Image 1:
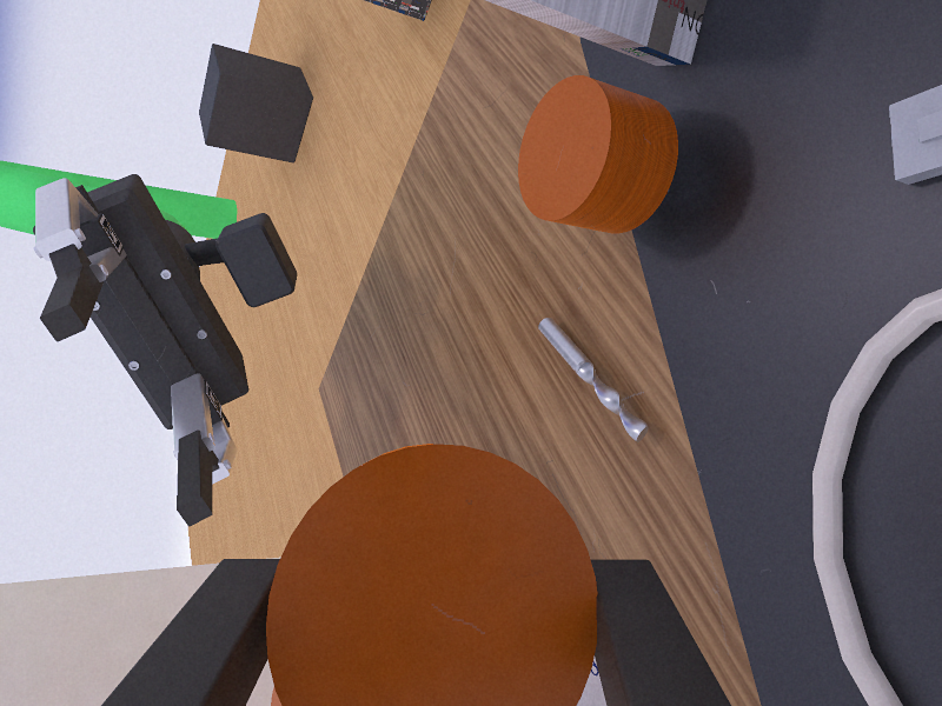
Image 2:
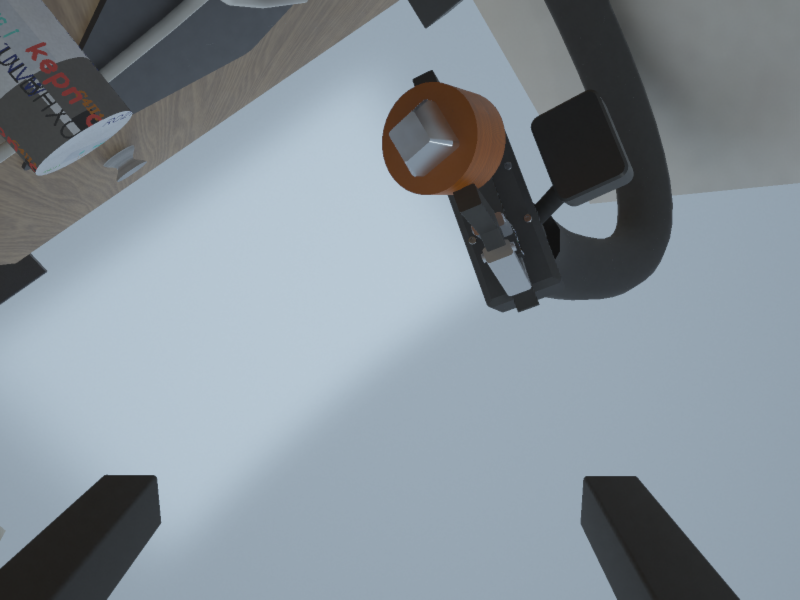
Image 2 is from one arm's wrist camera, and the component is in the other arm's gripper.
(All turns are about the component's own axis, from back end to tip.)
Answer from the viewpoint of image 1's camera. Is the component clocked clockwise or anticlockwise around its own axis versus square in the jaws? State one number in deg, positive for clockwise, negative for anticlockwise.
+8
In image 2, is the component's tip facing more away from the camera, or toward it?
Toward
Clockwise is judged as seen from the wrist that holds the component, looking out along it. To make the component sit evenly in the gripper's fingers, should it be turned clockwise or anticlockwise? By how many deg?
8 deg anticlockwise
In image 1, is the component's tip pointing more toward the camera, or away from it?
Away
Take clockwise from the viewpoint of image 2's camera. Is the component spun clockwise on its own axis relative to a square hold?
No
